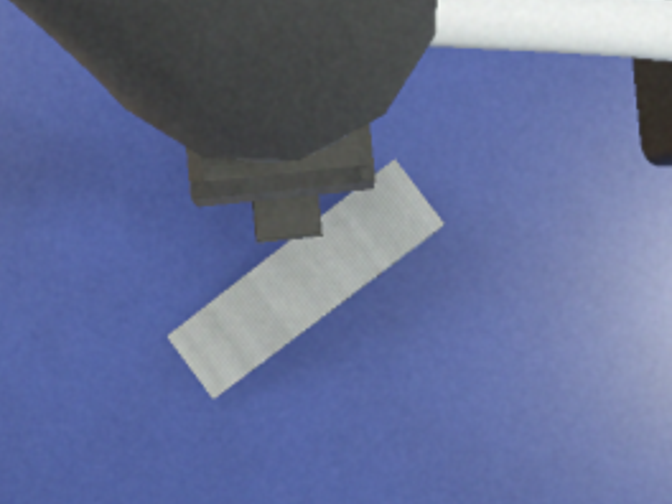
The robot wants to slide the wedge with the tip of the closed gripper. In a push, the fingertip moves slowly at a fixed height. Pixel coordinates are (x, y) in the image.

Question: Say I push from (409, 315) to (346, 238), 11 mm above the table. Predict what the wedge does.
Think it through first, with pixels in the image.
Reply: In the image, it goes mostly up.
The center of mass is at (334, 258).
The push's line passes right of the center of mass.
Pushing up, right of the center of mass, turns it counterclockwise.
Answer: It slides, and turns counterclockwise by about 25° (seen from above).
